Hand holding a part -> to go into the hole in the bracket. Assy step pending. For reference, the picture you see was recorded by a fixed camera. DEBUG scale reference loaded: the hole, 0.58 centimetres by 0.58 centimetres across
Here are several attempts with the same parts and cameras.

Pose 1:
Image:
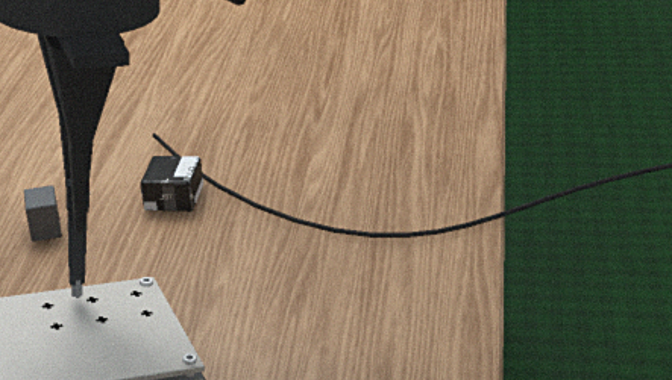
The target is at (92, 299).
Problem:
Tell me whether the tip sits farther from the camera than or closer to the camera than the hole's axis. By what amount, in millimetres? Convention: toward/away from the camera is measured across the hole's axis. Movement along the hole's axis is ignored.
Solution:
Closer, 1.7 mm
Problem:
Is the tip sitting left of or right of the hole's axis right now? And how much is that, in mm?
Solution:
Left, 7.5 mm
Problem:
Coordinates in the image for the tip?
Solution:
(76, 295)
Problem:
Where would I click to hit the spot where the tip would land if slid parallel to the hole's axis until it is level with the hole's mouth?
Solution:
(76, 301)
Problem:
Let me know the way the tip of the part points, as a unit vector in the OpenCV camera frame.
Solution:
[-0.06, 0.82, 0.57]

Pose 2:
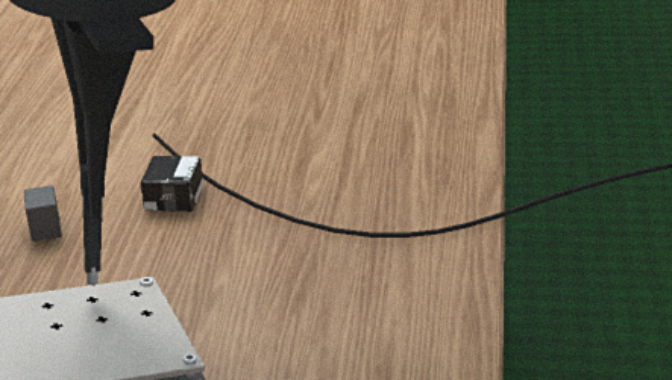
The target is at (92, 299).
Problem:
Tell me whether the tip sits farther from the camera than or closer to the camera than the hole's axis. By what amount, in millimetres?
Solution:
0.0 mm
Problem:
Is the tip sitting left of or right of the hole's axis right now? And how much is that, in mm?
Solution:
0.0 mm
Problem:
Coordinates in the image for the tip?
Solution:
(92, 283)
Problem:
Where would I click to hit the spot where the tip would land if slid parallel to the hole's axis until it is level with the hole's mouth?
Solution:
(92, 299)
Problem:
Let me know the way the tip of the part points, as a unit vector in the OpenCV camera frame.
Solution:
[-0.04, 0.84, 0.54]

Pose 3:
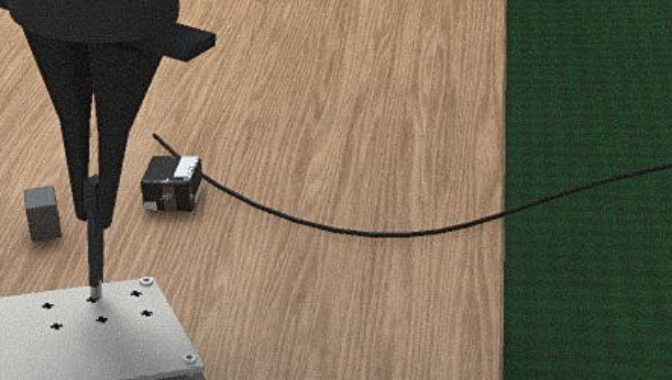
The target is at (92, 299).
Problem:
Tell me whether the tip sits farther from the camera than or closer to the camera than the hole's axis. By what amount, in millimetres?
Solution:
Farther, 2.0 mm
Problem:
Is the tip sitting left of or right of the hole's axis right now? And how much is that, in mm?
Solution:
Right, 1.9 mm
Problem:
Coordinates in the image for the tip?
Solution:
(96, 297)
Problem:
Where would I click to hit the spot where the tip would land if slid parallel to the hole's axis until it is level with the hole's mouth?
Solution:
(96, 297)
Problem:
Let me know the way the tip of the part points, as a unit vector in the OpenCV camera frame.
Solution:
[-0.03, 0.87, 0.49]

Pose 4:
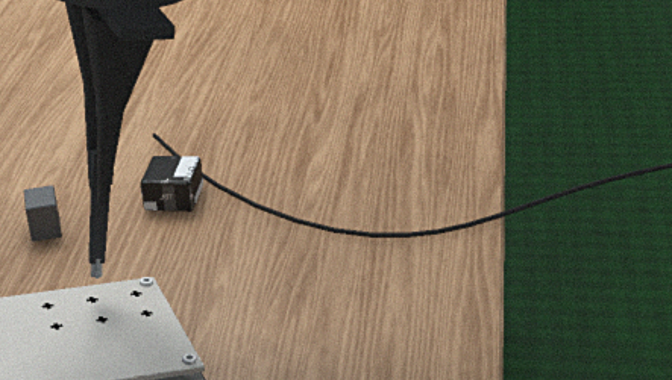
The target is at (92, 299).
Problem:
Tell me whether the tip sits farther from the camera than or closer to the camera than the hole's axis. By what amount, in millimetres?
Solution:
Farther, 0.6 mm
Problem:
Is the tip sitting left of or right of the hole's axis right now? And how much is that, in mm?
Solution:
Right, 1.7 mm
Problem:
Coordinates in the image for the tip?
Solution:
(96, 276)
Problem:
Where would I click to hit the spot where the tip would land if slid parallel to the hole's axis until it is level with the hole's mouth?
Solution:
(95, 299)
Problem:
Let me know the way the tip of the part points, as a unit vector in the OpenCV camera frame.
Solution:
[-0.08, 0.91, 0.42]

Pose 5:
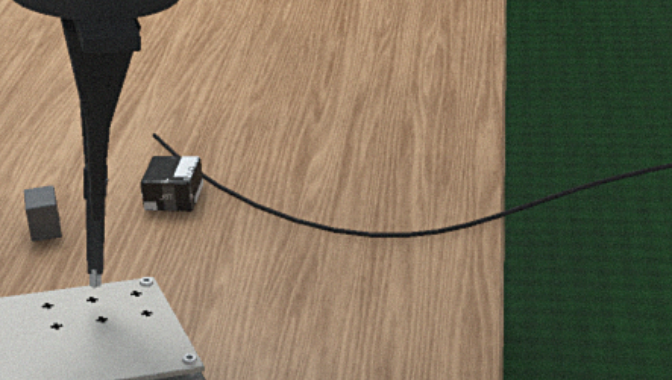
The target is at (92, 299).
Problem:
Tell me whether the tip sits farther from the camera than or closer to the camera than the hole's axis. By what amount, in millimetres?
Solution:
Closer, 6.6 mm
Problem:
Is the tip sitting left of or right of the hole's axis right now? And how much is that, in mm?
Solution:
Right, 1.3 mm
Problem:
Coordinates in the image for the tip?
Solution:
(95, 285)
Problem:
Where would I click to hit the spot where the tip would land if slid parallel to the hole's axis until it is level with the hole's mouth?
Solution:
(95, 307)
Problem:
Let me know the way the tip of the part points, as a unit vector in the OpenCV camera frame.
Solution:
[-0.04, 0.84, 0.54]
